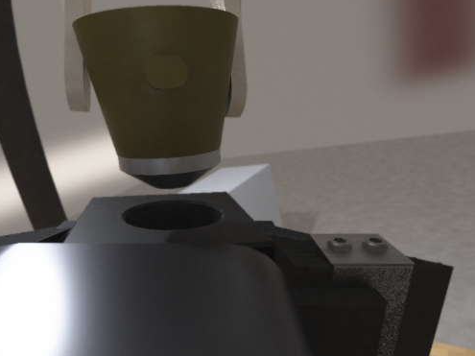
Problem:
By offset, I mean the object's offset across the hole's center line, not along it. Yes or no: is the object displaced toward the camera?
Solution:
Yes
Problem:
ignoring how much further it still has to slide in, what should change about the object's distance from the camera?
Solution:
make it farther
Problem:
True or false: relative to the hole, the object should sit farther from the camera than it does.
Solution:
True
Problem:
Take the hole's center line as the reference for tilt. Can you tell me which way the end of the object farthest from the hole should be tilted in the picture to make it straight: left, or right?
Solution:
Right
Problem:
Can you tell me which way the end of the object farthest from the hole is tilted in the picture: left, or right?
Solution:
Left
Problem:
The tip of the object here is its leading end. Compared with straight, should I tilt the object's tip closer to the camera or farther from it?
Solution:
Closer to the camera.
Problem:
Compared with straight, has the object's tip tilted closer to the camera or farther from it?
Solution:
Farther from the camera.
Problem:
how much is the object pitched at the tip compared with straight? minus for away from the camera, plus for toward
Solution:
-2°
